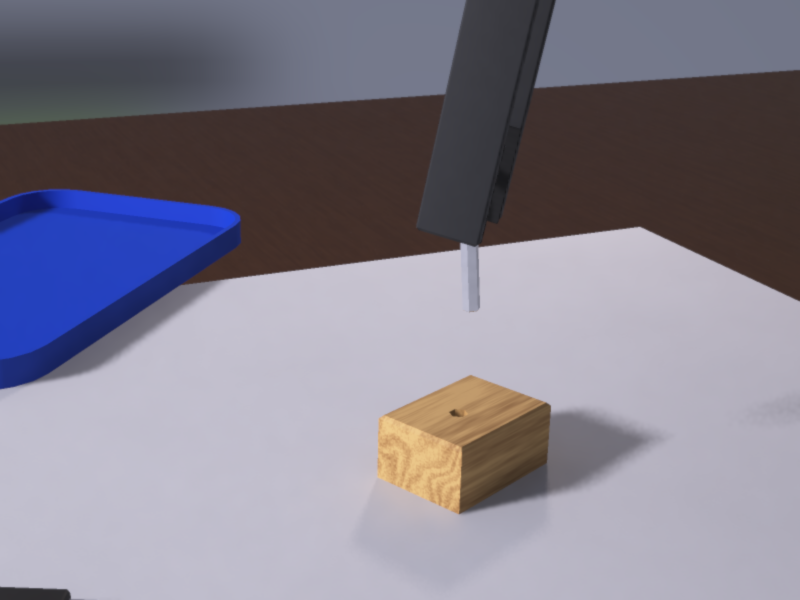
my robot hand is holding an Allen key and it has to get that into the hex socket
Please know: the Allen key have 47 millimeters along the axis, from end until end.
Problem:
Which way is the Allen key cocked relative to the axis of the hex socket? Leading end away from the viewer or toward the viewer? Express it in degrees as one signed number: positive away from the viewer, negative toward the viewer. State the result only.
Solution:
1.1
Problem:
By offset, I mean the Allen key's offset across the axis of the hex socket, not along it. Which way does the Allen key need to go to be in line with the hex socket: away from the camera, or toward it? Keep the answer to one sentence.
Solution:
It needs to go away from the camera.
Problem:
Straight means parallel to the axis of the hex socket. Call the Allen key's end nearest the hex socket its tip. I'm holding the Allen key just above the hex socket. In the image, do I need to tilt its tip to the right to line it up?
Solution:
No
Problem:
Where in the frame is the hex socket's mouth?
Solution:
(458, 413)
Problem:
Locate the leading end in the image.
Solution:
(471, 309)
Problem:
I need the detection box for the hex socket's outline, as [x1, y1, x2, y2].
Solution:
[449, 409, 467, 417]
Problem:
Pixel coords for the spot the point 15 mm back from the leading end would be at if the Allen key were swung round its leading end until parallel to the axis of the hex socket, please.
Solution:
(473, 260)
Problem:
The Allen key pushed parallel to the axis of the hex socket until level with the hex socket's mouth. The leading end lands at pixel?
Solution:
(466, 419)
